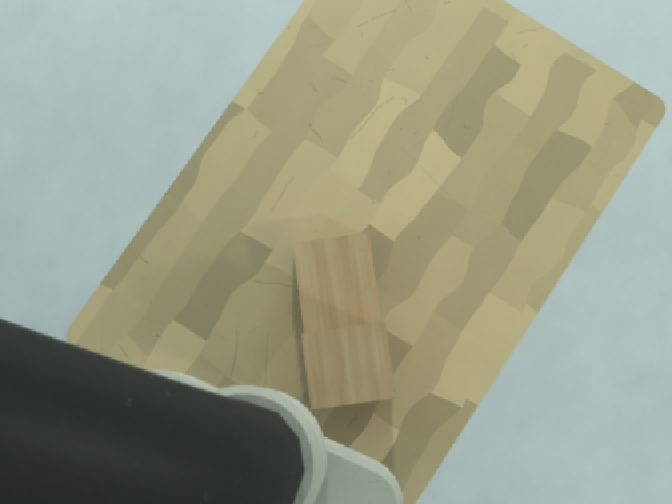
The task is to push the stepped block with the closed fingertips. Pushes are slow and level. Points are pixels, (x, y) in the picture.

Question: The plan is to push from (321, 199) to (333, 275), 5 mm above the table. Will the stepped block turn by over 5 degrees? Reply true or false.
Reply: false
